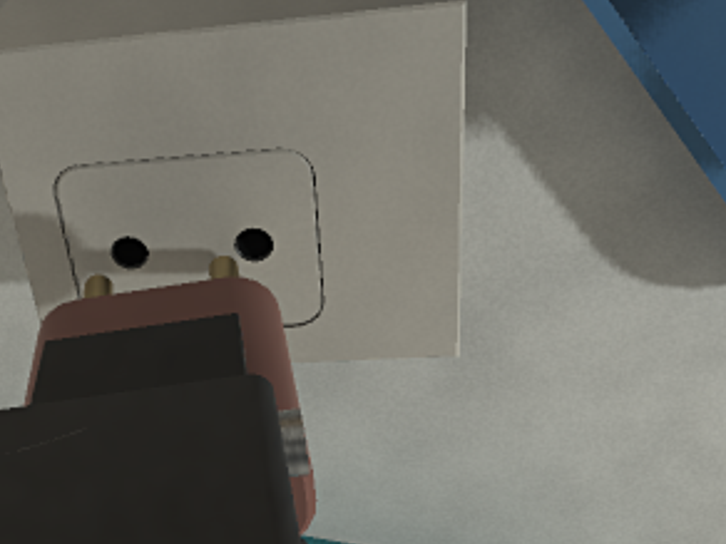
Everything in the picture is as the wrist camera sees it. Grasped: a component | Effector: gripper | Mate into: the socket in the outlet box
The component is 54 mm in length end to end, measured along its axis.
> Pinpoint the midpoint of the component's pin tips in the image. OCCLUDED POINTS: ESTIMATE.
[160, 276]

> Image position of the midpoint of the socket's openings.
[191, 249]

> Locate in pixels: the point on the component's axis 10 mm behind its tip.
[160, 309]

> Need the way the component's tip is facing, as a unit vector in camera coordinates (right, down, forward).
[0.00, -0.51, 0.86]

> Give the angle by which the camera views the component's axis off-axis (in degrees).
27.8 degrees

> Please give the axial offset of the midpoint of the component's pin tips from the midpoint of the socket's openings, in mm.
3.1 mm

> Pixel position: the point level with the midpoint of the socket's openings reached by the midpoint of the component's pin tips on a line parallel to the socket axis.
[163, 265]

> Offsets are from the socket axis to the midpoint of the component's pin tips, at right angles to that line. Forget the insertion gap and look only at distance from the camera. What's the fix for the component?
Move it toward the camera.

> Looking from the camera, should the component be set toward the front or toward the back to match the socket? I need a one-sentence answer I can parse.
It should be set toward the front.

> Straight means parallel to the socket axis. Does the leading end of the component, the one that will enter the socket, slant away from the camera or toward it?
away

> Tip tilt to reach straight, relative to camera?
6.7° toward the camera.
